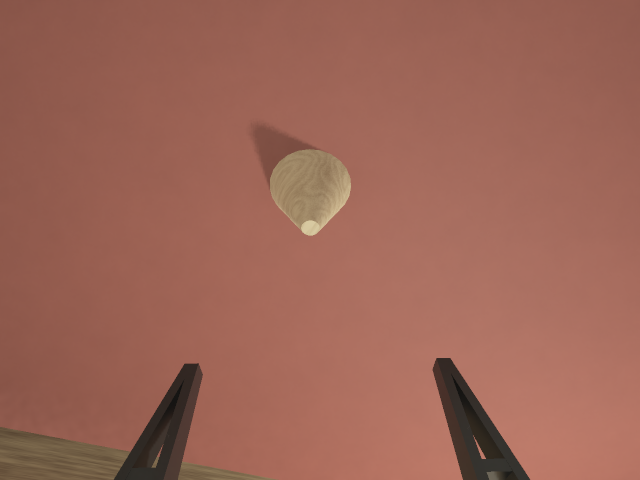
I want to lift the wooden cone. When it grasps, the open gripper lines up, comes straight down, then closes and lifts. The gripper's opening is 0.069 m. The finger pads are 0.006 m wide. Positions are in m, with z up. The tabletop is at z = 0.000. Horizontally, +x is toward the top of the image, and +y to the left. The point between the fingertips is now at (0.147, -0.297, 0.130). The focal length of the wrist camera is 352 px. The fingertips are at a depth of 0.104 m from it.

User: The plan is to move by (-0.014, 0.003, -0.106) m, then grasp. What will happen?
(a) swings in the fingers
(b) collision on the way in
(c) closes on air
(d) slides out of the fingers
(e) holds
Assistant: e
